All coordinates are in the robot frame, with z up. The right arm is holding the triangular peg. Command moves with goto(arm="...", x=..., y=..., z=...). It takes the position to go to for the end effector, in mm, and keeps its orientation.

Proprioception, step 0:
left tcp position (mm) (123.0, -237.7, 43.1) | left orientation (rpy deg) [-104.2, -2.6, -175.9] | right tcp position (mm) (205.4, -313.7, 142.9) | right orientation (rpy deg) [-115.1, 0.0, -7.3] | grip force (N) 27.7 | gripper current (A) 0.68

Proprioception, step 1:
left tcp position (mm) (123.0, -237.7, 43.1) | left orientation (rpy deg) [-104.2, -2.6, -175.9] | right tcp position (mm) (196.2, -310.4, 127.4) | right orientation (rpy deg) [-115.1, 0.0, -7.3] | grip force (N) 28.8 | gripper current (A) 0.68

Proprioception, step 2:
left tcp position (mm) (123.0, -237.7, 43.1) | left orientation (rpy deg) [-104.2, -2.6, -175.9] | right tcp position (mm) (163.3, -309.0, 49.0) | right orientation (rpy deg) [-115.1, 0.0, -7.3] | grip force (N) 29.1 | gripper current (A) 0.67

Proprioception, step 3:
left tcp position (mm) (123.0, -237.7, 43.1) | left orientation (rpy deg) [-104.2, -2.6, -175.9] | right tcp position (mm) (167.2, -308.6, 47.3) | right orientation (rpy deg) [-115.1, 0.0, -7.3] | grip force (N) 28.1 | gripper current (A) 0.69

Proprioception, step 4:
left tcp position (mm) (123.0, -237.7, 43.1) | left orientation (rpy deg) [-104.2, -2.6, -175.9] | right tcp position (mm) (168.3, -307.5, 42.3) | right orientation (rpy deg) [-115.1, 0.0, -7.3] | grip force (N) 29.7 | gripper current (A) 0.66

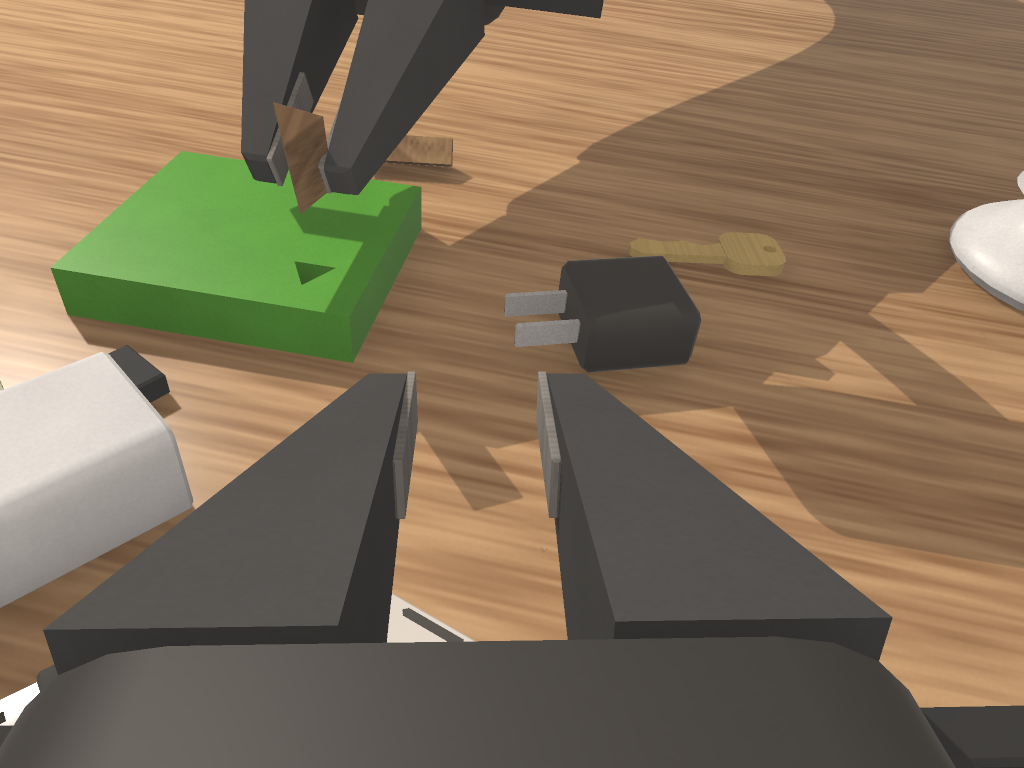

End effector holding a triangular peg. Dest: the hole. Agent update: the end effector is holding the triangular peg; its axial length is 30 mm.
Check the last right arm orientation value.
[-115.1, 0.0, -7.3]
